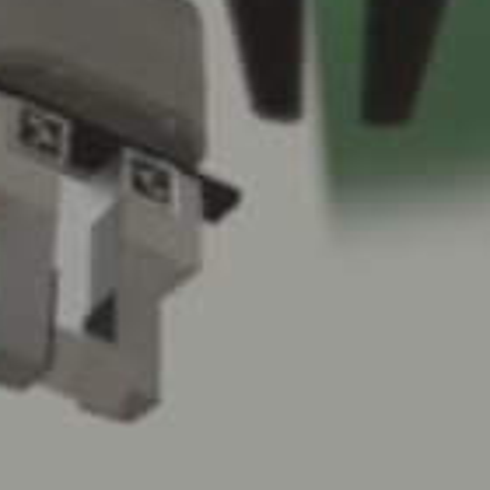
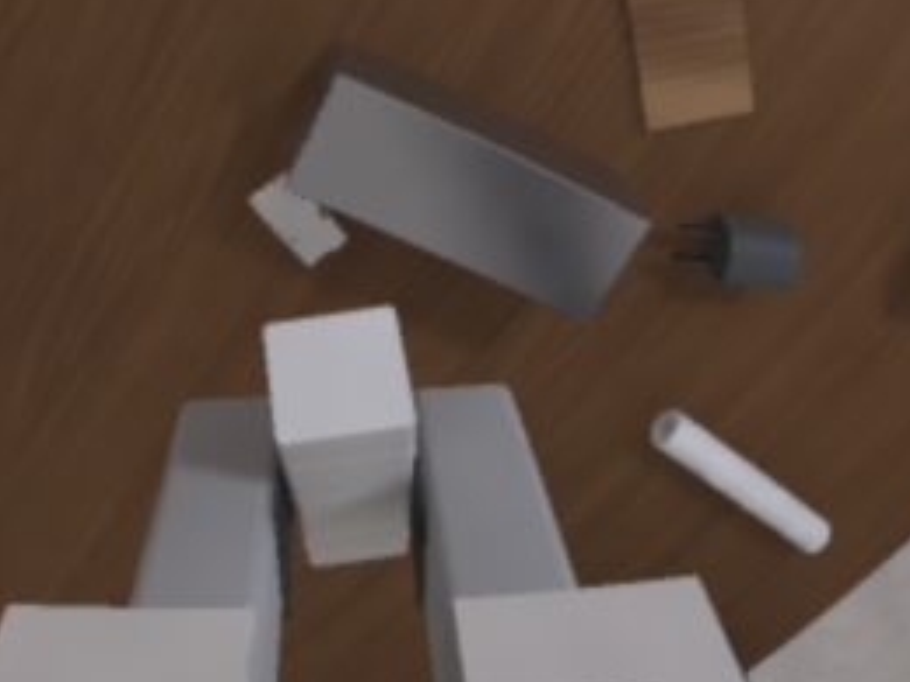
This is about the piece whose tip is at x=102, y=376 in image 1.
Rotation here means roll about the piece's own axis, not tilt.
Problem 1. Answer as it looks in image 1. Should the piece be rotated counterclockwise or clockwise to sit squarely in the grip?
Counterclockwise
